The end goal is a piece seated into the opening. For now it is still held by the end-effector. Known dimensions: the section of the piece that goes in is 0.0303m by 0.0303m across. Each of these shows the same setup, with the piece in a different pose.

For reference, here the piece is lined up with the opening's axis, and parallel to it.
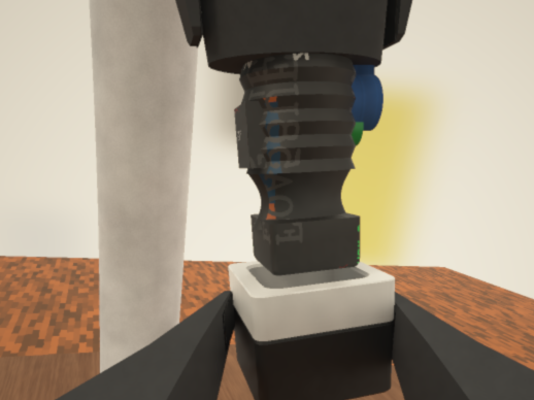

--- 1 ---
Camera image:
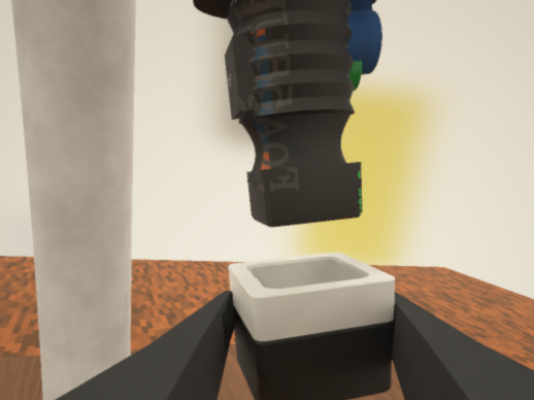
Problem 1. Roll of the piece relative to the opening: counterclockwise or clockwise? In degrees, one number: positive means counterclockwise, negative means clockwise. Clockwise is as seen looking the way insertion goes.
-2

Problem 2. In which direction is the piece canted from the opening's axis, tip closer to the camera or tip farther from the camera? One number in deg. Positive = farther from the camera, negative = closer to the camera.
-1

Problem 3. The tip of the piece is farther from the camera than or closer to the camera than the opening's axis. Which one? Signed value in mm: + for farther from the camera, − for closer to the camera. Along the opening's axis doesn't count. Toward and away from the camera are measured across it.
-4.0

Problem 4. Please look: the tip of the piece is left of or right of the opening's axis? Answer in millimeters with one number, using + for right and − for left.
0.4

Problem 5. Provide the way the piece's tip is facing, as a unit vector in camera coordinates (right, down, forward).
[0.08, 0.95, 0.31]

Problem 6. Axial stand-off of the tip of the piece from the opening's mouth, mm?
18.7 mm

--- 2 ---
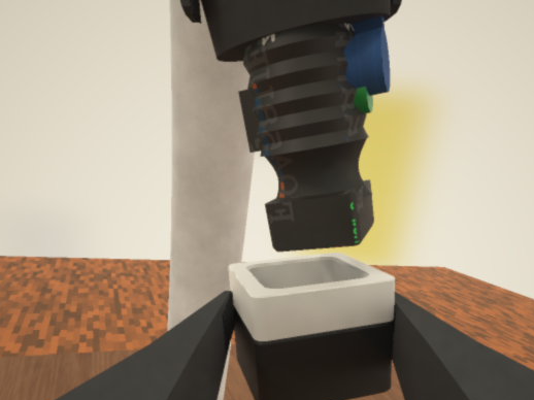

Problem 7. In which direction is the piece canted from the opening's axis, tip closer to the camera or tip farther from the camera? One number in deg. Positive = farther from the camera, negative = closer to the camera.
3

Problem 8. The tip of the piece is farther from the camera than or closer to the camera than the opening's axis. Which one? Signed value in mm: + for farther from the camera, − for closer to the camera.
4.2

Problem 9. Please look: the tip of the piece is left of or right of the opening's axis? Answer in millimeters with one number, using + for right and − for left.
8.0

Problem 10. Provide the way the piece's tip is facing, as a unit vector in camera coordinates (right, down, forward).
[0.17, 0.92, 0.36]

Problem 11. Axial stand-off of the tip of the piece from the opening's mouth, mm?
10.5 mm

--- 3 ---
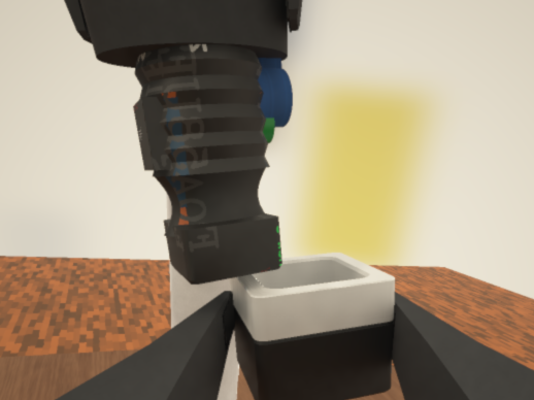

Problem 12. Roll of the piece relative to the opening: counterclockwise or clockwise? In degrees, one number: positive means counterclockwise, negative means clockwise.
9

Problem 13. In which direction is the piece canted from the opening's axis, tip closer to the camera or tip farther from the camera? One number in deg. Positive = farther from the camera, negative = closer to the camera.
1

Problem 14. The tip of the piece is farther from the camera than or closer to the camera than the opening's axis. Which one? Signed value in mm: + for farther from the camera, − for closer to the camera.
-6.9

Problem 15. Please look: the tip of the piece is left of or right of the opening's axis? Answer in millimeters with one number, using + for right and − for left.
-27.0

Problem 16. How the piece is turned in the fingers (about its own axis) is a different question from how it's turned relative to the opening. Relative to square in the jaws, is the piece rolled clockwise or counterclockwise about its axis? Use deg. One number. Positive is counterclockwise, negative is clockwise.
28

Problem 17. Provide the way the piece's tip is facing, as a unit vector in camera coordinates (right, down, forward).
[0.07, 0.94, 0.34]

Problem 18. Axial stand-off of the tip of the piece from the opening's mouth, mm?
4.4 mm

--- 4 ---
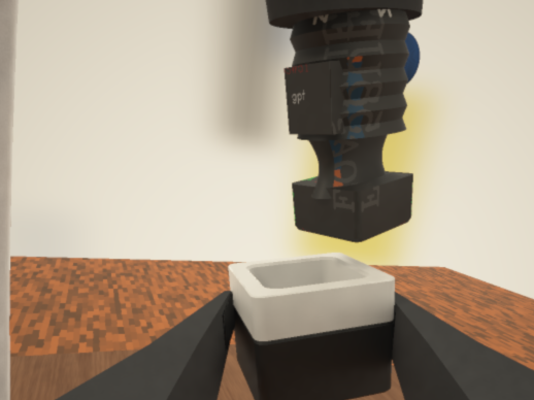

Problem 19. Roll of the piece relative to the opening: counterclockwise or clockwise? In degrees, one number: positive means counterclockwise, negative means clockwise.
25

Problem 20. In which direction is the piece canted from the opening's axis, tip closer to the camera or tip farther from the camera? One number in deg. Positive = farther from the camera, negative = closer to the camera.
8

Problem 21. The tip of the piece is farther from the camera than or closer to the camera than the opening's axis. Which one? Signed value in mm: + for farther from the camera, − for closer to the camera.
7.4

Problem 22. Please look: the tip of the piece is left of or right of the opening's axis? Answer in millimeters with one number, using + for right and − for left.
17.3

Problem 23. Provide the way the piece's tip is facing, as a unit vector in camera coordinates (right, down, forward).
[0.09, 0.89, 0.45]

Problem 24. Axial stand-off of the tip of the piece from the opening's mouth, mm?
14.2 mm

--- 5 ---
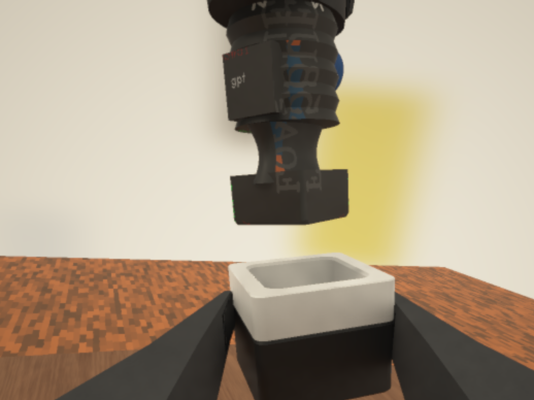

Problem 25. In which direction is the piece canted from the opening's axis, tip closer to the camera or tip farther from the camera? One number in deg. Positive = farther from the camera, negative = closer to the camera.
-3

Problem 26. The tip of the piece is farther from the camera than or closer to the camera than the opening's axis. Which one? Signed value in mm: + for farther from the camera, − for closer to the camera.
4.5

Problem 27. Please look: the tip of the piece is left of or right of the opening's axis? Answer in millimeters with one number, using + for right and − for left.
-3.3

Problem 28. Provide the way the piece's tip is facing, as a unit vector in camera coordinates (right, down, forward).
[0.06, 0.96, 0.28]

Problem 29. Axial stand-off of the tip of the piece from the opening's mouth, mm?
16.9 mm

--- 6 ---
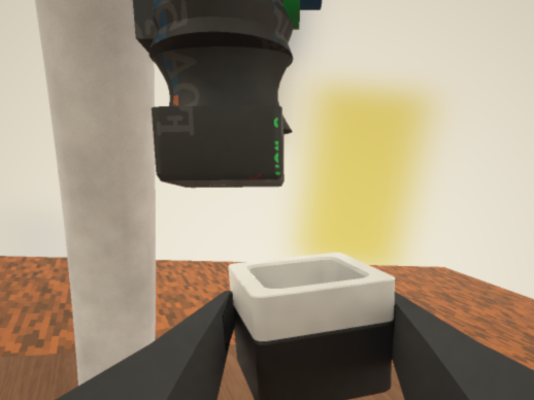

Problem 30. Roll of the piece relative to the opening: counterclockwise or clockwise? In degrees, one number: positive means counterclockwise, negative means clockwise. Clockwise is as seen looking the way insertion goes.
-17

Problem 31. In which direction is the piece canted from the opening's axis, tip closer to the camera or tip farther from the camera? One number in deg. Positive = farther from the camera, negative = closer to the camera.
-6

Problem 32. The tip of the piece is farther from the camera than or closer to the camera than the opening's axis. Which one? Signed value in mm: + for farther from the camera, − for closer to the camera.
-26.2

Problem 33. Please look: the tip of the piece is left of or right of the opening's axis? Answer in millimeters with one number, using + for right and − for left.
-21.8

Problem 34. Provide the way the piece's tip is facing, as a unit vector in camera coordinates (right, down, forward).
[0.01, 0.98, 0.22]

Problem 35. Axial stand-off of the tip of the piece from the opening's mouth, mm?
31.6 mm

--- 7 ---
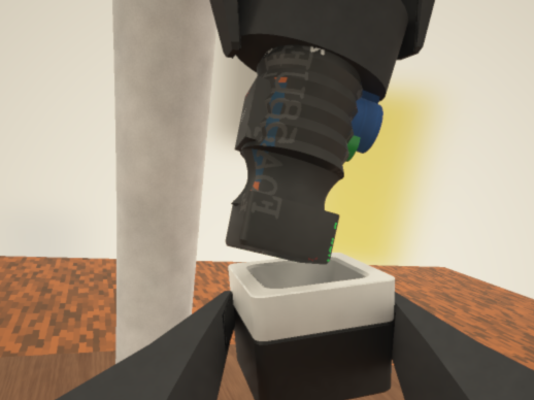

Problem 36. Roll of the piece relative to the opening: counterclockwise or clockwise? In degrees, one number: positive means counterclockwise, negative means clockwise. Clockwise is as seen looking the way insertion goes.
0

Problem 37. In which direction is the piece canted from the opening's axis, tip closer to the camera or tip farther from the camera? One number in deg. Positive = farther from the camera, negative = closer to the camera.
-15

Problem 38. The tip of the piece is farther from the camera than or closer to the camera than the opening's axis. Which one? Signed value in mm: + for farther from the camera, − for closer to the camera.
-3.6

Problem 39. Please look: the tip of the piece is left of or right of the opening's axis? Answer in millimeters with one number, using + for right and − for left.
-10.3

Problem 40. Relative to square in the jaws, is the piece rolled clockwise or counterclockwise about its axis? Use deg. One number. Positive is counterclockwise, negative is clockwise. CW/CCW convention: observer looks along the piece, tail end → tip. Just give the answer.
2

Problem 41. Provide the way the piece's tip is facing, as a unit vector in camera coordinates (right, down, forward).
[-0.21, 0.98, 0.06]

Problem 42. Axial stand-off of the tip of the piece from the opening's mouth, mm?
6.9 mm
